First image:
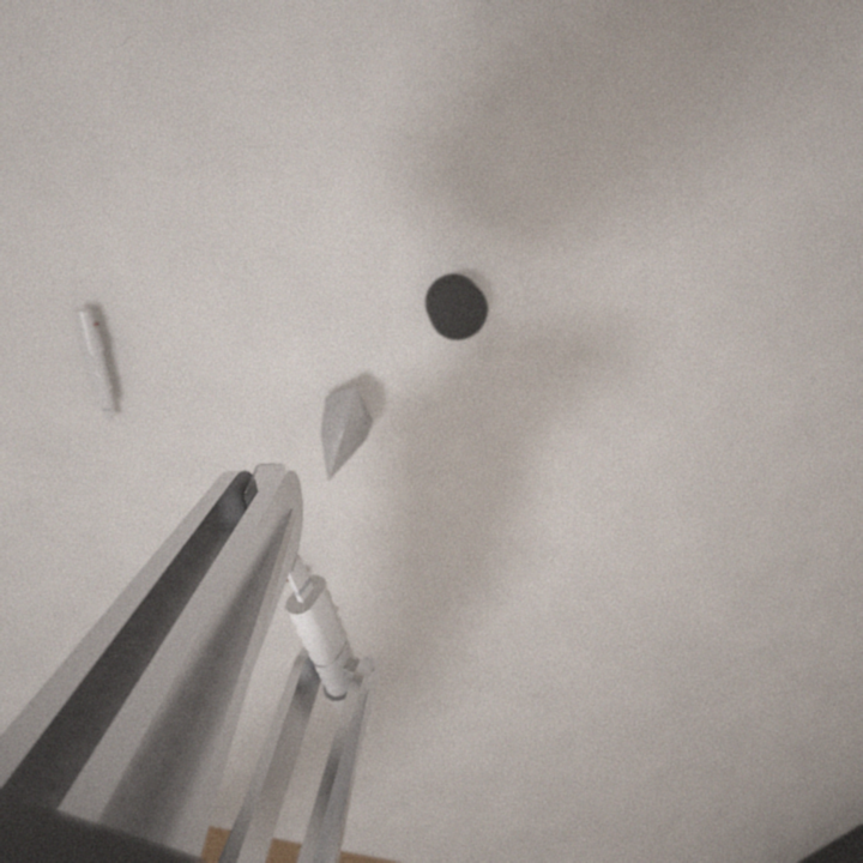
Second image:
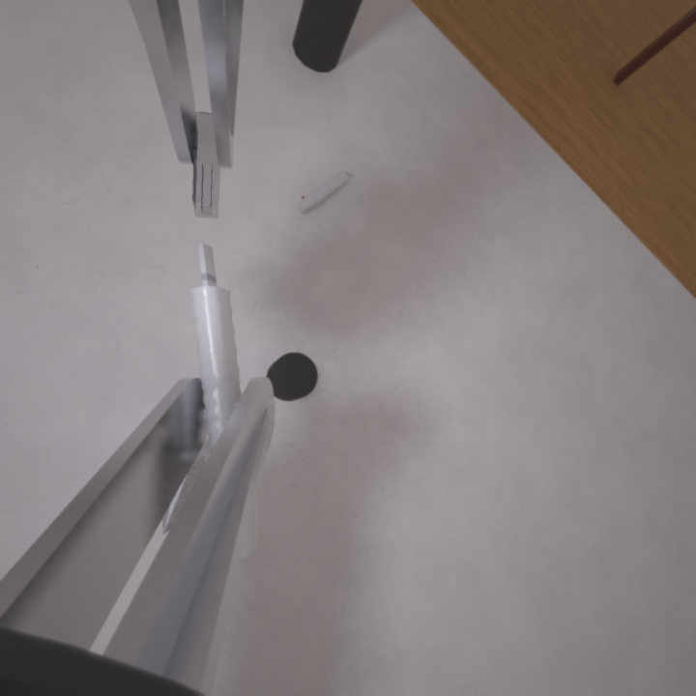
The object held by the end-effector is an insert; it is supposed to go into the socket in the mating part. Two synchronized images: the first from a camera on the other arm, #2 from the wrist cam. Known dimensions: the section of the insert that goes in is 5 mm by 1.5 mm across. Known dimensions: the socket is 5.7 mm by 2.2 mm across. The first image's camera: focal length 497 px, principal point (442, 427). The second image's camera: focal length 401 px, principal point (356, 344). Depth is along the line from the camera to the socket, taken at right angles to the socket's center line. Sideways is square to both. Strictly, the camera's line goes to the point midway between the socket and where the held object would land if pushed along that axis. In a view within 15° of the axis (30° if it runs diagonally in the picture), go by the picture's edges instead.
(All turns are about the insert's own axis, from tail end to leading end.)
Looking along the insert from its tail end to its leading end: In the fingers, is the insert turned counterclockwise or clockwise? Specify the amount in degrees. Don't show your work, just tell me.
7° counterclockwise
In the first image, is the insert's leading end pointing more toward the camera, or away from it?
Toward
